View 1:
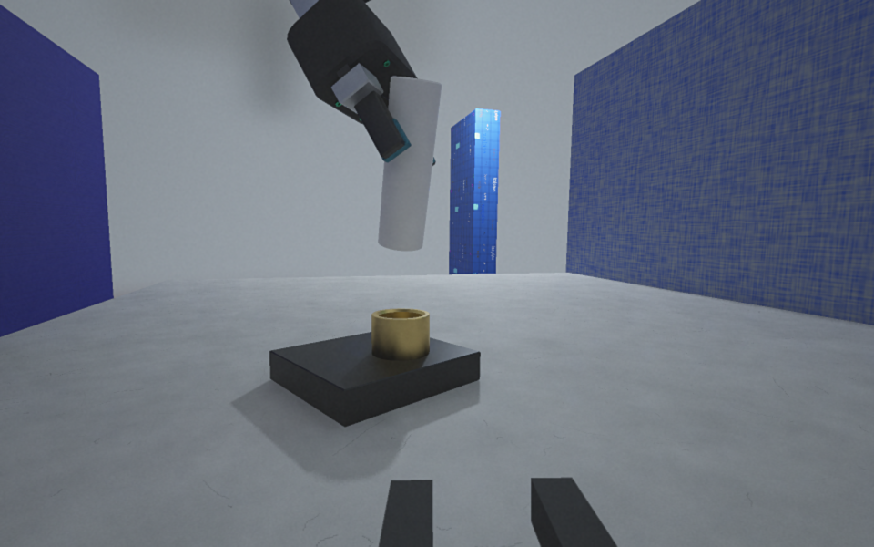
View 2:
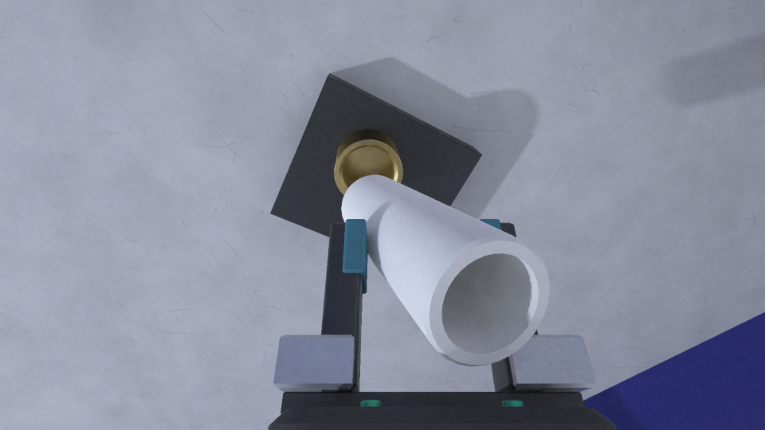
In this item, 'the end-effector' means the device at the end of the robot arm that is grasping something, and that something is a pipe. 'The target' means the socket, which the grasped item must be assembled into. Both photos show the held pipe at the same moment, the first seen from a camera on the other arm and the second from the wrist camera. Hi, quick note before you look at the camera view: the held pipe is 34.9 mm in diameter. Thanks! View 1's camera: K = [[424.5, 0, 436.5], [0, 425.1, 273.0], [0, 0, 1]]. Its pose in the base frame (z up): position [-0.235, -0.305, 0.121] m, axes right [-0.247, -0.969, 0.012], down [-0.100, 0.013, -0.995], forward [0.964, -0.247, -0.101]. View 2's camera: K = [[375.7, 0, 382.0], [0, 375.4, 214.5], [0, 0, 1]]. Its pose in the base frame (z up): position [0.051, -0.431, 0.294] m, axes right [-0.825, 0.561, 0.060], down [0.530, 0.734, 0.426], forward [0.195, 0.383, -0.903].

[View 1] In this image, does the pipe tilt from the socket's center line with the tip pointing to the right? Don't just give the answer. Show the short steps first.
Tip at (400, 243)
50 mm back along its center line: (406, 178)
If it were straight, that would be at (400, 177)
The difference has a component of 6.1 px to the right
At about 1.34 px/mm, that's 6.1 / 1.34 = 4.6 mm
Its rear end leans asin(4.6 / 50) = 5° that way, so its tip points to the left
=> No
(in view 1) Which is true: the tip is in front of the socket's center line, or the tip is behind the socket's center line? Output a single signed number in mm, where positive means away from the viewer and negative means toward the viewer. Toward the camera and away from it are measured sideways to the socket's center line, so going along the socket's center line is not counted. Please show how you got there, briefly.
View 1: tip at (400, 243), socket at (400, 313)
View 2: tip at (373, 207), socket at (368, 173)
Let g be the gap along the axis, d the offset away from view 1's camera, and s the offset to the right in view 1
s ≈ -0.5 mm
In view 1 it looks 53.9 mm out along the axis: 0.98 g + 0.19 d = 53.9
In view 2 it looks 1.2 mm across the axis (right is positive): -0.93 d - 0.36 s = 1.2
Solving: g = 55.2 mm, d = -1.1 mm
=> -1.1
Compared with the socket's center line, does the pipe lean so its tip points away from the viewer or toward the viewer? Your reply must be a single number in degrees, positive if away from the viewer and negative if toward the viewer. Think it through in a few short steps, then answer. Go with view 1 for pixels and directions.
If it were straight, the pipe would be seen about 88° from end-on
It's seen about 72° from end-on
Its rear end leans 88 - 72 = 16° toward the viewer, so its tip points away from the viewer
=> +16
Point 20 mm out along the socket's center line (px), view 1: (400, 288)
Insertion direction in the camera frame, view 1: [-0.01, 0.99, 0.10]
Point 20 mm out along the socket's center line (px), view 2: (369, 184)
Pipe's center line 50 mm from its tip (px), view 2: (404, 232)
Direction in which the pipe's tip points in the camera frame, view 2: [-0.27, -0.22, 0.94]
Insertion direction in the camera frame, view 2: [-0.06, -0.43, 0.90]
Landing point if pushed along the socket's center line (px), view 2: (370, 173)
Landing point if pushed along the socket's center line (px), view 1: (400, 313)
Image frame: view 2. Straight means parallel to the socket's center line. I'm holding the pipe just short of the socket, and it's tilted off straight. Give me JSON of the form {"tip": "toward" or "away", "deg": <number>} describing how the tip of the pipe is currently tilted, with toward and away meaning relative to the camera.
{"tip": "away", "deg": 11}
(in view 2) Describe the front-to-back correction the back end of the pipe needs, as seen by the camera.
Leaning away from the camera
